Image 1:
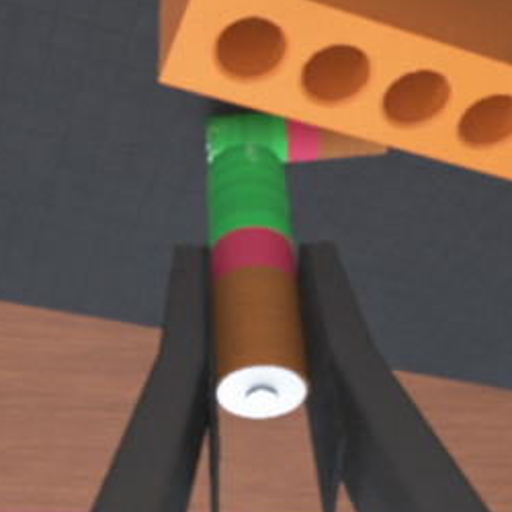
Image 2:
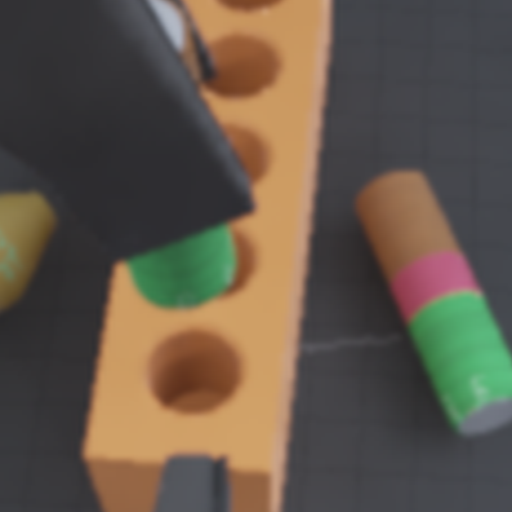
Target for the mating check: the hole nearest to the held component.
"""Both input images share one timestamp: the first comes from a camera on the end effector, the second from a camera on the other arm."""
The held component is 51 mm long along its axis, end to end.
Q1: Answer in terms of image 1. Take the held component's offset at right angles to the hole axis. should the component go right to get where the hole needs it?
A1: yes
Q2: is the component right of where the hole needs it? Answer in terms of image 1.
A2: no
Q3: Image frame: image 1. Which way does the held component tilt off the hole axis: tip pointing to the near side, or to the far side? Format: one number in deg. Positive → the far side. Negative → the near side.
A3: 3
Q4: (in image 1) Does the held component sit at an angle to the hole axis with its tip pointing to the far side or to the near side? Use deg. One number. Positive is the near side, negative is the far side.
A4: -3
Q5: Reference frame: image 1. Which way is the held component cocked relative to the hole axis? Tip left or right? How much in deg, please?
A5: 0°
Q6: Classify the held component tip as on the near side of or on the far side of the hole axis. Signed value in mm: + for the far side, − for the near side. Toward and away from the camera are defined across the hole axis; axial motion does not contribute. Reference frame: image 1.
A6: 0
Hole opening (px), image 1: [251, 50]
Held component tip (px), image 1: [245, 172]
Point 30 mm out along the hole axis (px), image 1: [260, 144]
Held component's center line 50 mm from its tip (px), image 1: [261, 392]
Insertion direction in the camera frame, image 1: [-0.01, -0.80, 0.60]
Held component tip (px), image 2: [182, 266]
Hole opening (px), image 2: [192, 368]
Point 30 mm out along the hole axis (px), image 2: [178, 273]
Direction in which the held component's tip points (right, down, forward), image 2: [0.09, 0.29, 0.95]
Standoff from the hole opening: 37 mm
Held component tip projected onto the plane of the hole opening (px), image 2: [199, 385]
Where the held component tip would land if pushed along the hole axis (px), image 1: [236, 52]
